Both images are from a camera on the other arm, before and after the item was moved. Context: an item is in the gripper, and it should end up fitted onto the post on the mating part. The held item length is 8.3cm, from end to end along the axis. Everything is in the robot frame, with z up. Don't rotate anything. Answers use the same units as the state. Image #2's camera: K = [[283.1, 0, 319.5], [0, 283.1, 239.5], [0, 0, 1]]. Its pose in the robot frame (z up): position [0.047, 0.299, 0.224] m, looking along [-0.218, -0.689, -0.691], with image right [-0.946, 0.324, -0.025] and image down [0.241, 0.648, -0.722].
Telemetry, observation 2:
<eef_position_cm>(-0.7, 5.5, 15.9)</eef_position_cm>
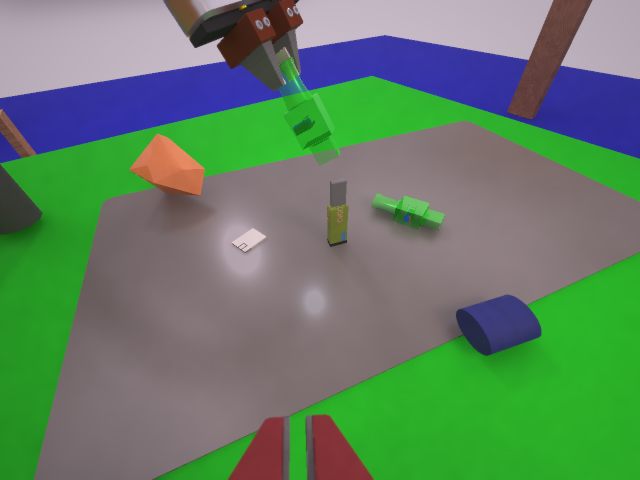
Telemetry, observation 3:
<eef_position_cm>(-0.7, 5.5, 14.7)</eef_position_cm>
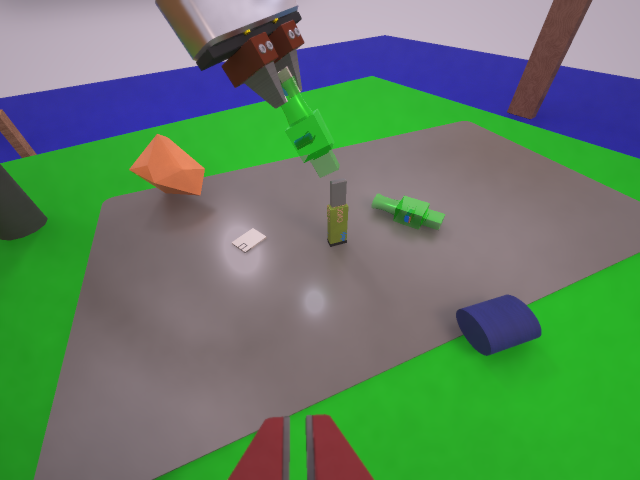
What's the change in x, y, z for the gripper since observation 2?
(0.0, 0.0, -1.2)

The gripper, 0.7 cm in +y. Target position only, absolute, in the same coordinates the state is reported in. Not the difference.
(-0.7, 6.2, 14.7)
